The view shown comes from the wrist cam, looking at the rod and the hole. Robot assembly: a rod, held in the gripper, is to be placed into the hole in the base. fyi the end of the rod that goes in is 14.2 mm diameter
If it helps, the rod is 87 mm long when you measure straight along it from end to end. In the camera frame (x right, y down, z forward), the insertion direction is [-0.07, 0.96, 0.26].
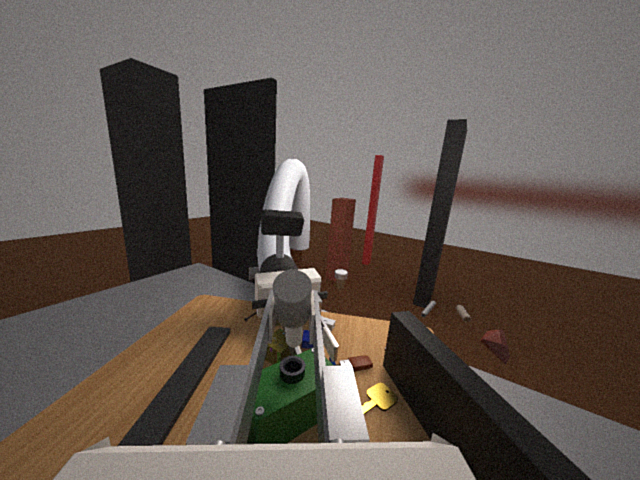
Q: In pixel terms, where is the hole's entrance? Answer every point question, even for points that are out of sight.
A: (292, 365)

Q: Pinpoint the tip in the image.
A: (294, 339)

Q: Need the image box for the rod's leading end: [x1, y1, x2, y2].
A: [286, 331, 302, 347]

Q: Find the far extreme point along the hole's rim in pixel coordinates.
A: (292, 359)

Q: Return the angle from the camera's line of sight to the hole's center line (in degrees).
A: 47

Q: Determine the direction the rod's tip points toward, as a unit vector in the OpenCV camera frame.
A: [-0.07, 0.69, 0.72]

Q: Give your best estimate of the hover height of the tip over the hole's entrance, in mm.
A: 26.5

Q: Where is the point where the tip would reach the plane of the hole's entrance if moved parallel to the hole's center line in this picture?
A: (292, 363)

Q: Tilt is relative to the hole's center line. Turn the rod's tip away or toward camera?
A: toward

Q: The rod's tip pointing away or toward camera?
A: away

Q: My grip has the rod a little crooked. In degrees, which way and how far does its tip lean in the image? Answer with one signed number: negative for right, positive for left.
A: -2°

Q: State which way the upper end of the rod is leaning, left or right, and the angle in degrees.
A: Left, 2 degrees
